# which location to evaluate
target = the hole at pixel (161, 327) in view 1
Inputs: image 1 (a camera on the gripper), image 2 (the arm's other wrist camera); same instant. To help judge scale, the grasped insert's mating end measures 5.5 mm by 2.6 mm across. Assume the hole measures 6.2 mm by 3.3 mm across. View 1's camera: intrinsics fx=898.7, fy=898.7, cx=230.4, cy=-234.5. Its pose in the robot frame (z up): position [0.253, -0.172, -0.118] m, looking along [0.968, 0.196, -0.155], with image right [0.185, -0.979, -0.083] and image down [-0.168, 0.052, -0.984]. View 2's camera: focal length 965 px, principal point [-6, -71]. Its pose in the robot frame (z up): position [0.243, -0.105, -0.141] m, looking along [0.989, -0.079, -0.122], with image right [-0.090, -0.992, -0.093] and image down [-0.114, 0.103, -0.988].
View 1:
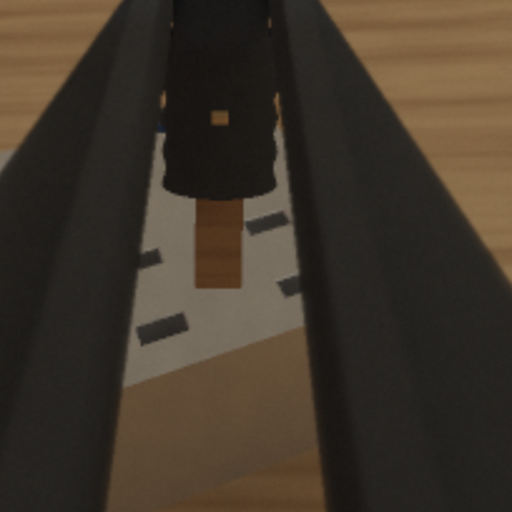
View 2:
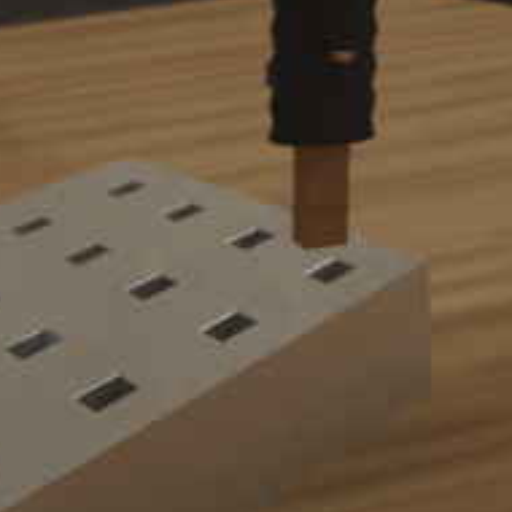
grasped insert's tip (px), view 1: [218, 281]
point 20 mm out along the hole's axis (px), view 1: [146, 183]
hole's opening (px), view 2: [229, 325]
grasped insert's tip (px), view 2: [319, 243]
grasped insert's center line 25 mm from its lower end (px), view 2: [324, 25]
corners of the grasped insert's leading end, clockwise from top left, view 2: [292, 241], [333, 236], [347, 244], [305, 250]
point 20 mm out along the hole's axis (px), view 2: [218, 165]
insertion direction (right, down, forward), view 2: [0.09, 0.99, 0.12]
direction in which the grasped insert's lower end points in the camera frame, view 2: [0.01, 1.00, 0.08]
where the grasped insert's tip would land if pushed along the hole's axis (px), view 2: [325, 339]
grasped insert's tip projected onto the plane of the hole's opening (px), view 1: [226, 368]

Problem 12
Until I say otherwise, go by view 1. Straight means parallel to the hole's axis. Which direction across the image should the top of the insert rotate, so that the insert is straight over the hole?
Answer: Left

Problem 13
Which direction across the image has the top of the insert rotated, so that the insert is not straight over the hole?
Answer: Right

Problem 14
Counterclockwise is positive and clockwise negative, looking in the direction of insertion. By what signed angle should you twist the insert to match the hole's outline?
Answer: +18.3°

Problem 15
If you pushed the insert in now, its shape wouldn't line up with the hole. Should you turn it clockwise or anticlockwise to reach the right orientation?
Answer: Turn it anticlockwise.

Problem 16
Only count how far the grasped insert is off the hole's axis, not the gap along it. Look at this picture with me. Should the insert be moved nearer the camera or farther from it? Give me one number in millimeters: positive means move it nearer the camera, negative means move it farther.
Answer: -8 mm

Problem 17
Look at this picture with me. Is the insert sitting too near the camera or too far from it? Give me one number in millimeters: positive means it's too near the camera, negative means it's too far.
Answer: +8 mm

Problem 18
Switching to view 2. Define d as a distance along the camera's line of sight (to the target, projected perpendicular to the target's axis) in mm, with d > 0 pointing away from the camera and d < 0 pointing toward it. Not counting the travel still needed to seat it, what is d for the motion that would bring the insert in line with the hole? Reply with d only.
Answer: 2

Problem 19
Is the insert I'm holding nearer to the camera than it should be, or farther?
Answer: It's nearer than it should be.
